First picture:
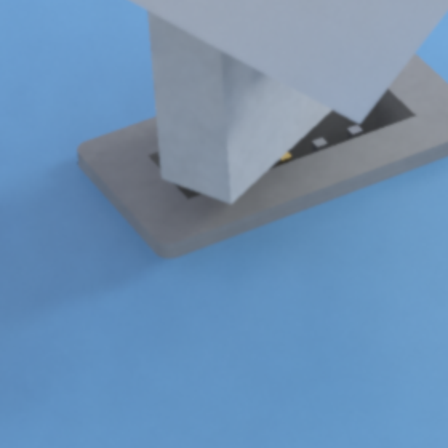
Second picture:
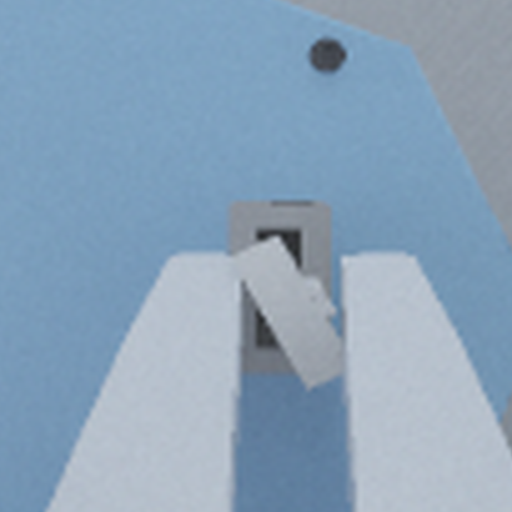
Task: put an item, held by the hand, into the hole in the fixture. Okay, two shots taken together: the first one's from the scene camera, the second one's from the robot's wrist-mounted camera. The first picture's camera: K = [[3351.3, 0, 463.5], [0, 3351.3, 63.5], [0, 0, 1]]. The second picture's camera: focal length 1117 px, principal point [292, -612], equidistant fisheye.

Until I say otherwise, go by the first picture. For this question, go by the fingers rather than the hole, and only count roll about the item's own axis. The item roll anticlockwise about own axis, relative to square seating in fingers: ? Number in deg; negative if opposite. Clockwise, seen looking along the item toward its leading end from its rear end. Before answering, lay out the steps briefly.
Across its leading end, its midline runs from [235, 115] to [304, 139]
Square in the fingers, that would run from [250, 107] to [289, 148]
So it's rolled about 28° anticlockwise
Final answer: +28
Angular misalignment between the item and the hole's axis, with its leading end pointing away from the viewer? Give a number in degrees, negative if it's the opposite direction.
+1
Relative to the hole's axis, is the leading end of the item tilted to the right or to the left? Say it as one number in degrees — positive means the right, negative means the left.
0
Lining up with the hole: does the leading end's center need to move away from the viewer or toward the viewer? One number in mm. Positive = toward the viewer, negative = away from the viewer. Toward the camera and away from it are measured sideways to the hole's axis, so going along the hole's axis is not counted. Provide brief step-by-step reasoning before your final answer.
Leading end at [269, 127], hole at [282, 135]
Gap along the axis ≈ 1.9 mm
Pushed straight in, it lands at [271, 153]
Its miss has a component of 17.2 px toward the viewer
Scale that way ≈ 9.49 px/mm
Offset = 17.2 / 9.49 = 1.8 mm
Final answer: -1.8
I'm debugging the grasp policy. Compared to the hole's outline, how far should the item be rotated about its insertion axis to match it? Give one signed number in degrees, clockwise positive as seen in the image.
28°
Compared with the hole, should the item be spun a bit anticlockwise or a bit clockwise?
clockwise
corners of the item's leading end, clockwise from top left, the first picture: [161, 182], [305, 52], [373, 75], [231, 208]
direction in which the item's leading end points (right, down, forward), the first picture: [0.01, 0.82, 0.58]
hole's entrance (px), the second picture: [278, 288]
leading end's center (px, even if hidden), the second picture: [289, 301]
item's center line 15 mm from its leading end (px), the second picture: [292, 310]
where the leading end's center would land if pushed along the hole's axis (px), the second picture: [289, 300]
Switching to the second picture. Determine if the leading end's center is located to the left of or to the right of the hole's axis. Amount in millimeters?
right, 1.3 mm
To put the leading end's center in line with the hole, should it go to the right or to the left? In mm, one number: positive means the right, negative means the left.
-1.3
